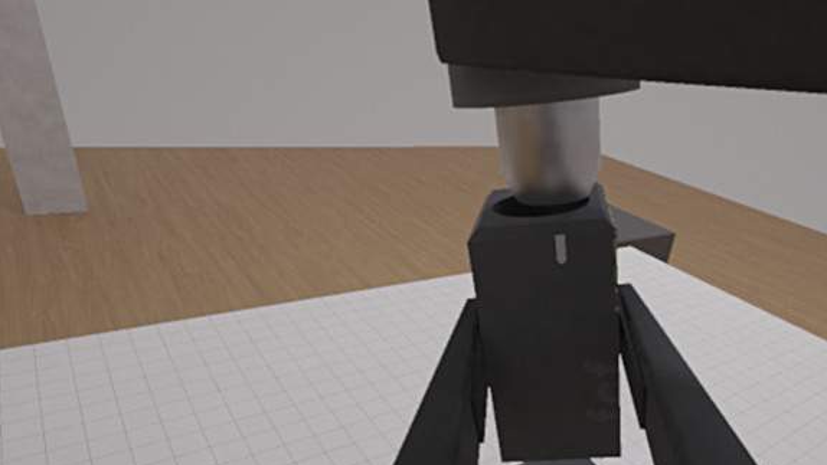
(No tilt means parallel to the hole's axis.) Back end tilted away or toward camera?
away
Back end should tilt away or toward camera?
toward
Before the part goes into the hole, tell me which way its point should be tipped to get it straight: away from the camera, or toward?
Away
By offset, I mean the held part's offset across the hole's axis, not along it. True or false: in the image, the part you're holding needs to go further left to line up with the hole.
True
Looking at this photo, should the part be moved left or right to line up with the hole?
It should be moved left.
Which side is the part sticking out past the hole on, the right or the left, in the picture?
right
